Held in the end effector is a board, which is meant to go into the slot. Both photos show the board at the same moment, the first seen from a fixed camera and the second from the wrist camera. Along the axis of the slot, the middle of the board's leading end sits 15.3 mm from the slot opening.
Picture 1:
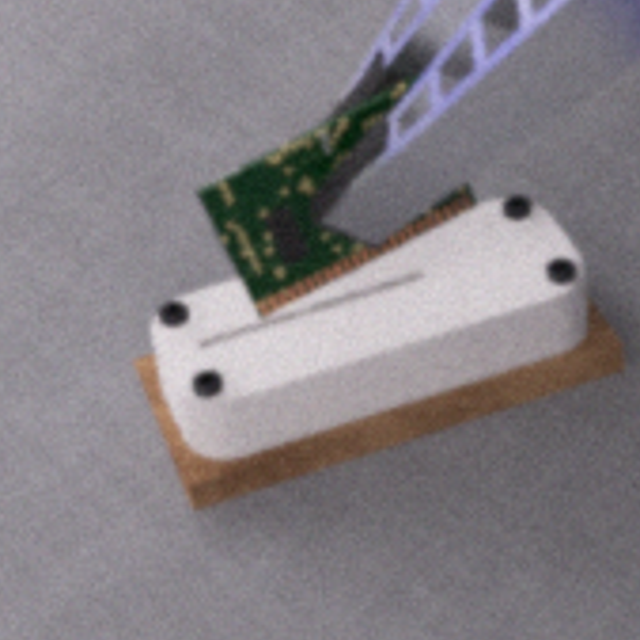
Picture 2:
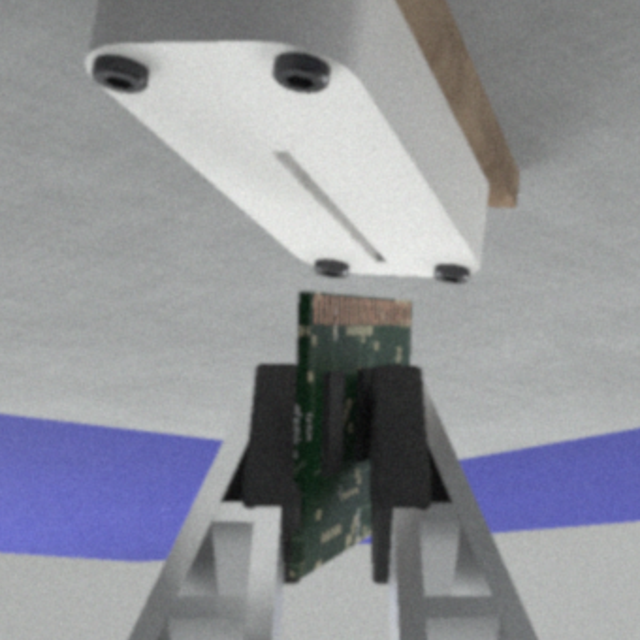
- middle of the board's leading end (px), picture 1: (368, 261)
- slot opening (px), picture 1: (313, 308)
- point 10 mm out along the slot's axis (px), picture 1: (308, 268)
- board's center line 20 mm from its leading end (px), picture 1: (335, 189)
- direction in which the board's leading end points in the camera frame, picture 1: [0.35, 0.78, 0.52]
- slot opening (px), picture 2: (337, 214)
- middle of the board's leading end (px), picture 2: (363, 296)
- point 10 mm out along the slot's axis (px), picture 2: (328, 277)
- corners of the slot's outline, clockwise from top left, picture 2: (273, 153), (286, 153), (386, 262), (375, 261)
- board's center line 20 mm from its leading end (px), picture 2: (359, 436)
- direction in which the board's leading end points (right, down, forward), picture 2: [0.03, -1.00, -0.06]
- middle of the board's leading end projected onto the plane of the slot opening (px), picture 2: (377, 193)
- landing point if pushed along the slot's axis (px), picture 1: (376, 322)
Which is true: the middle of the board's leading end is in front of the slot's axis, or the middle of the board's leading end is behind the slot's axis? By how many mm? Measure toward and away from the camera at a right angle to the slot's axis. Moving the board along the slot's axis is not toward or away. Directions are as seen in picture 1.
in front, 6.5 mm
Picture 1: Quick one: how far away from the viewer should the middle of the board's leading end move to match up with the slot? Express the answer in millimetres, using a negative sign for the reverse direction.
6.5
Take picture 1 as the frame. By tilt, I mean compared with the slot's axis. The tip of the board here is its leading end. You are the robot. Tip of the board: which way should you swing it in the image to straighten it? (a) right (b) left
b
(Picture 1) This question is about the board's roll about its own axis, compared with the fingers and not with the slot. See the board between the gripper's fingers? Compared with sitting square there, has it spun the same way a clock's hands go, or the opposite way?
It has spun the opposite way to a clock's hands, by 19°.
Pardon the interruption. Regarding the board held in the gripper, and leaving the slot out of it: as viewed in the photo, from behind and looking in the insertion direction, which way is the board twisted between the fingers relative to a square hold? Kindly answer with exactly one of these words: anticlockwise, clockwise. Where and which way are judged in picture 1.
anticlockwise
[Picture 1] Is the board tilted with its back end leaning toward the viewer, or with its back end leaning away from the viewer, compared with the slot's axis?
toward
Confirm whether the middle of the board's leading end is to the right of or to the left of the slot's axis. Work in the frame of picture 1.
right
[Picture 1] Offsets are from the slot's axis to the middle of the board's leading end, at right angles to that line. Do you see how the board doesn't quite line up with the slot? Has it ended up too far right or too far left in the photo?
It's ended up too far right.
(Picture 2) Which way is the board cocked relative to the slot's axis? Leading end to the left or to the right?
left
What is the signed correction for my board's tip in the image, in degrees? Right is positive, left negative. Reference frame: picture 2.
6°
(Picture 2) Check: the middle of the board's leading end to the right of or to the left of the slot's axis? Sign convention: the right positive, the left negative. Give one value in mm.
5.4
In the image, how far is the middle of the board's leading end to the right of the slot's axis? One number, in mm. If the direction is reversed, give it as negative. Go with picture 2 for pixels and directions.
5.4
